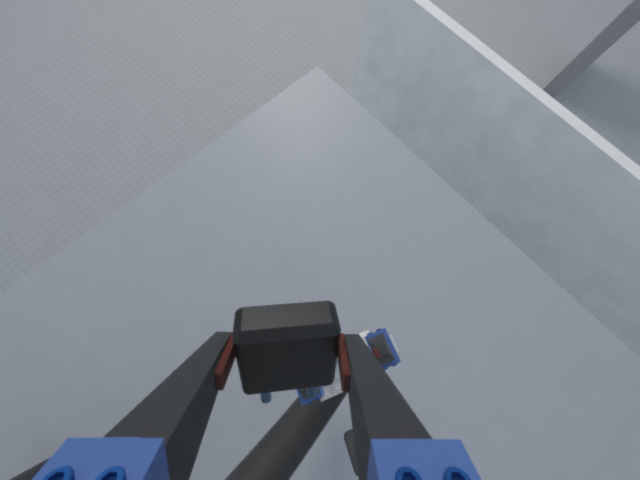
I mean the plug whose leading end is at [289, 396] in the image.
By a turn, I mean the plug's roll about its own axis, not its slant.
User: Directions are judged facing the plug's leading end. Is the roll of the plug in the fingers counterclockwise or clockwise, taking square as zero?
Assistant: clockwise
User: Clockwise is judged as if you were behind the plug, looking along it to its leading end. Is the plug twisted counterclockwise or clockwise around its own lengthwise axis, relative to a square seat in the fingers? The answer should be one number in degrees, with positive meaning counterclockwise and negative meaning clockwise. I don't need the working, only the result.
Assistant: +7.4
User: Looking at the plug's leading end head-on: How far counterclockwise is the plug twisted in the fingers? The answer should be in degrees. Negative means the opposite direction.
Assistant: -7.4
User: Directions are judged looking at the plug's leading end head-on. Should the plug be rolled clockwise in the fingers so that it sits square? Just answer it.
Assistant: no
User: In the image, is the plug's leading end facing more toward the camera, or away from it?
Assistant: away
